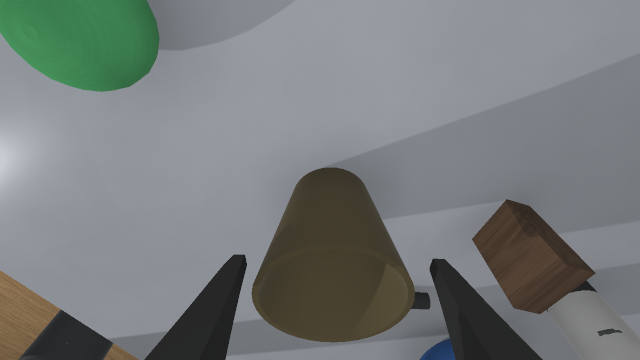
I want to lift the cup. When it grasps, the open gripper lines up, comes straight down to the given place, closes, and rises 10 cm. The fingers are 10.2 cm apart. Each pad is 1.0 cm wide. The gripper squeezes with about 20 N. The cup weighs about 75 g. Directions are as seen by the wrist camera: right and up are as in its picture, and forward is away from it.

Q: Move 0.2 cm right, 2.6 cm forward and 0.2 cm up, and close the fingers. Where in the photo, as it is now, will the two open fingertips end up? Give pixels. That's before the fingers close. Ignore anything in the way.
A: [259, 245] and [417, 248]

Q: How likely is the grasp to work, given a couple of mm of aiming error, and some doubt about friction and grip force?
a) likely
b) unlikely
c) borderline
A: a

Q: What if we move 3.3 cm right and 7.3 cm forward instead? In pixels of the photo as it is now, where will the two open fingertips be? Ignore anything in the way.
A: [310, 233] and [436, 236]

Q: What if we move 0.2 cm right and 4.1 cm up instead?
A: [249, 184] and [434, 187]

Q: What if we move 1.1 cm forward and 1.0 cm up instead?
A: [250, 236] and [423, 240]

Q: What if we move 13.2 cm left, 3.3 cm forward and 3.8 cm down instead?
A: [62, 302] and [213, 305]
